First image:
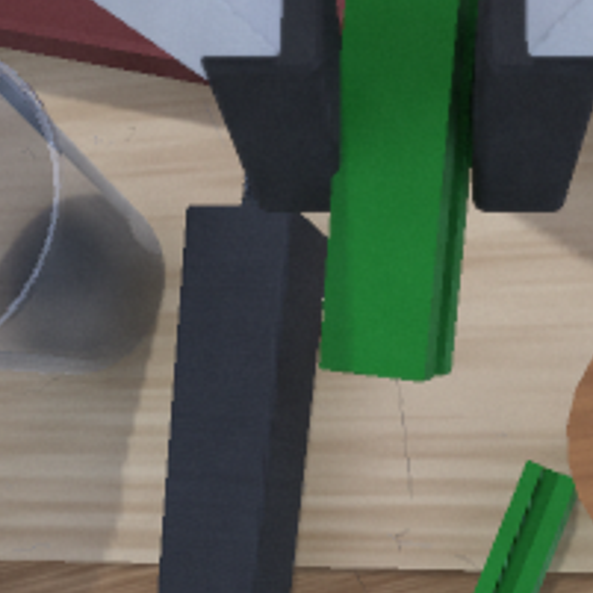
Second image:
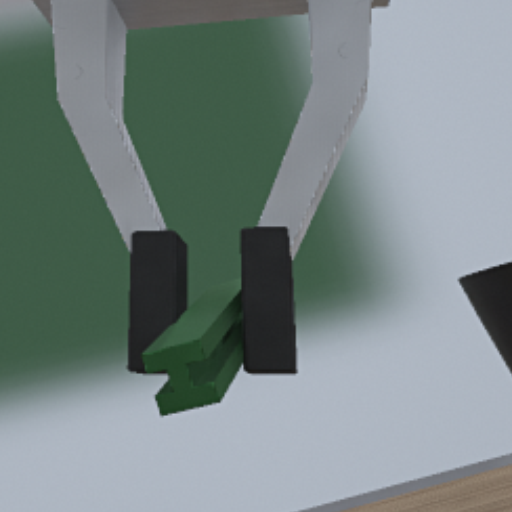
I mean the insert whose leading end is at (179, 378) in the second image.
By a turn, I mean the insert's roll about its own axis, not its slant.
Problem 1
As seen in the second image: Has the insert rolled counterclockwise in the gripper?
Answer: yes
